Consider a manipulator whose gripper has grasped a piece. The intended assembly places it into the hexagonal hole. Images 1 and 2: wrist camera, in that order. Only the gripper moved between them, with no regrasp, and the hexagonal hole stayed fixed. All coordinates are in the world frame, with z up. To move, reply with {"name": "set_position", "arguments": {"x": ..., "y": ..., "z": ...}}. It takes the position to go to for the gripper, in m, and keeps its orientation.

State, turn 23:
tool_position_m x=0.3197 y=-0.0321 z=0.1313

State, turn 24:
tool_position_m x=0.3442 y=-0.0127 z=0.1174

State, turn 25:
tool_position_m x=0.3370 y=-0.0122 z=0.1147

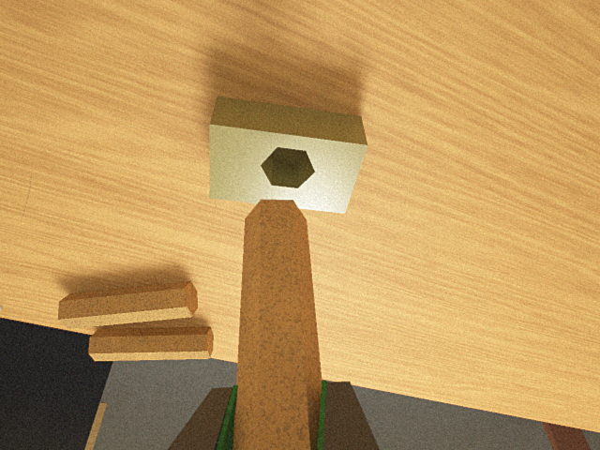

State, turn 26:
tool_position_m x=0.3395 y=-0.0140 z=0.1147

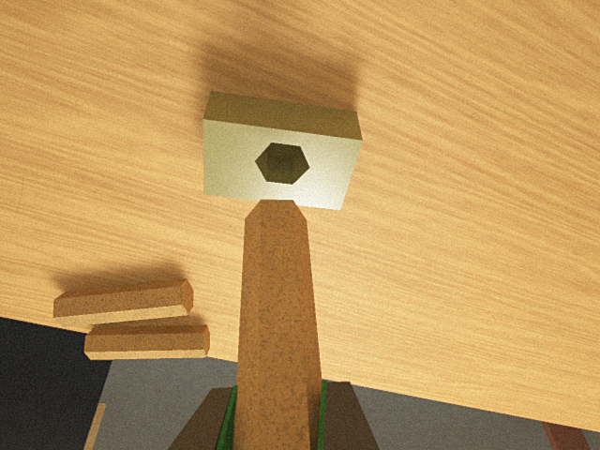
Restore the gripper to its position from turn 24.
{"name": "set_position", "arguments": {"x": 0.3442, "y": -0.0127, "z": 0.1174}}
